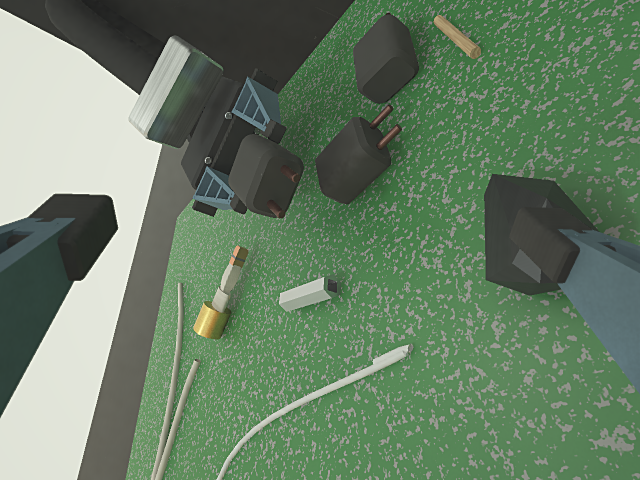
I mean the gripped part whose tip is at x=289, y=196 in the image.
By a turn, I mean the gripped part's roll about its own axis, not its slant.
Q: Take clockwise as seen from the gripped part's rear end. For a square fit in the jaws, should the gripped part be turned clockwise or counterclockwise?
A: Counterclockwise
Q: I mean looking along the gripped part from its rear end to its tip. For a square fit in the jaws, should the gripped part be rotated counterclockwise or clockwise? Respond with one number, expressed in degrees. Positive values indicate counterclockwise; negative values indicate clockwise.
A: 5.3
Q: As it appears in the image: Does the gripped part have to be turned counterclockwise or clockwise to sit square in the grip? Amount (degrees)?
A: Clockwise, 5.3 deg
